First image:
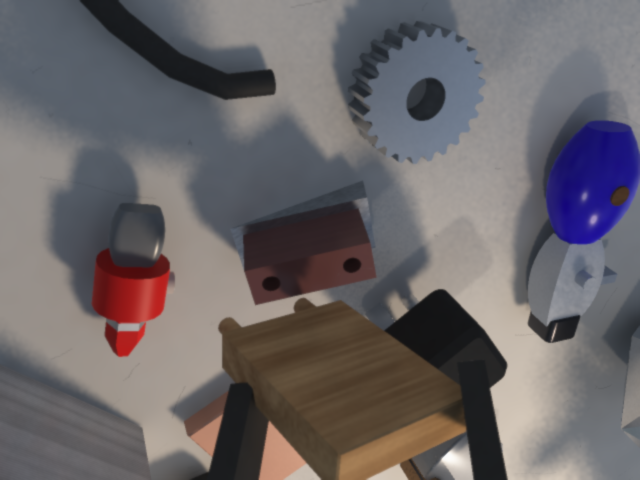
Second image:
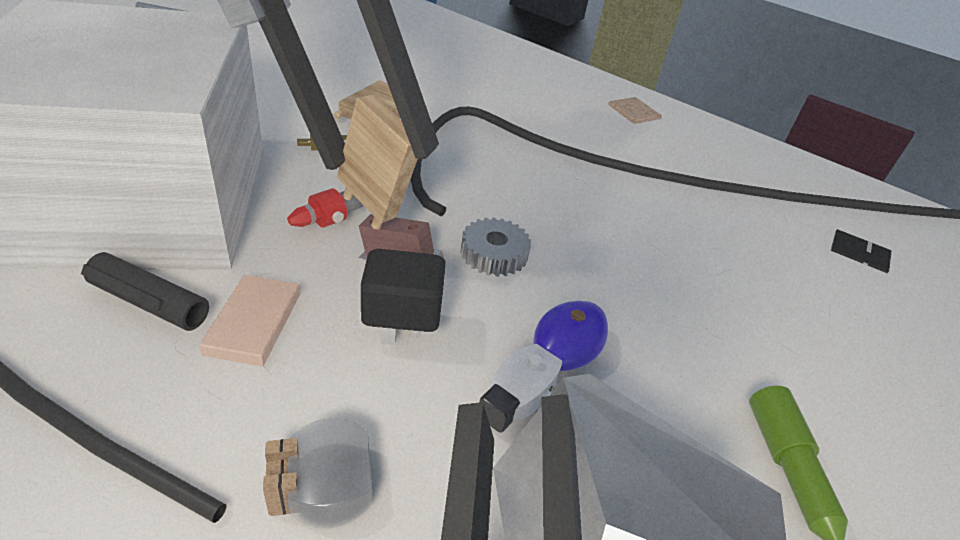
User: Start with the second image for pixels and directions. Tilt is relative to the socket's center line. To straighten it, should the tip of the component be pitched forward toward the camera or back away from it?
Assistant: The tip should be pitched forward toward the camera.
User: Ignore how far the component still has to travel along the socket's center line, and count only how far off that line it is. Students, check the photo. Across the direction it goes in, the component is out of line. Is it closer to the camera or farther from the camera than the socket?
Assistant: Farther
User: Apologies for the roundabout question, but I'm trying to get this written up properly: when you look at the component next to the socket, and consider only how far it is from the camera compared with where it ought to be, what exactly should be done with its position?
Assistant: Move it closer to the camera
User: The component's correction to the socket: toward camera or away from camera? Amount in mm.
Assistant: Toward camera, 5.6 mm.
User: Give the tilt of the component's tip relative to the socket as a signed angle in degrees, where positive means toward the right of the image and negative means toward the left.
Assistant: -23°
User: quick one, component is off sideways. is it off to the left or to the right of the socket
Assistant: to the left
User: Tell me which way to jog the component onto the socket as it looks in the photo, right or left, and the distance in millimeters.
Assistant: Right, 13.3 millimeters
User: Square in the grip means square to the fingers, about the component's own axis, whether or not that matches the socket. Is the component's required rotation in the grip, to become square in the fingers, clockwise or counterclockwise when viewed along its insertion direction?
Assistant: Counterclockwise
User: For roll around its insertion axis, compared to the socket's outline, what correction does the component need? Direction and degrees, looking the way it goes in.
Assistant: Counterclockwise 18°
